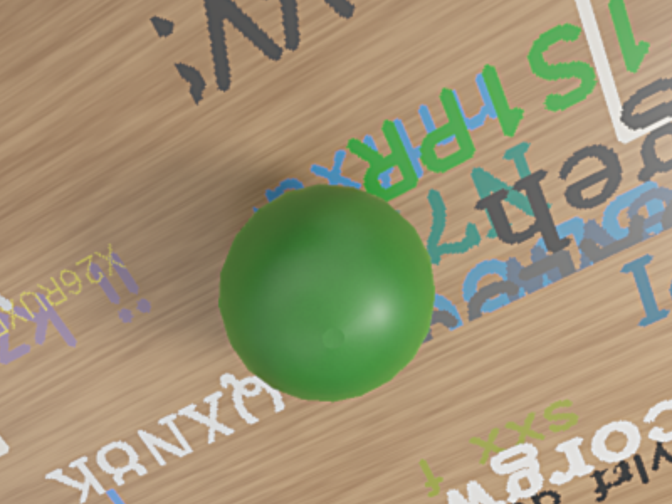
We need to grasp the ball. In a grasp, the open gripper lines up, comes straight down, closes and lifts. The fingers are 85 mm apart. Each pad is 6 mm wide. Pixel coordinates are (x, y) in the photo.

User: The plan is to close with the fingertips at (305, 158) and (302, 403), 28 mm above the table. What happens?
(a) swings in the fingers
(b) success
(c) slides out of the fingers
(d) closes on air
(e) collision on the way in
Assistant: b
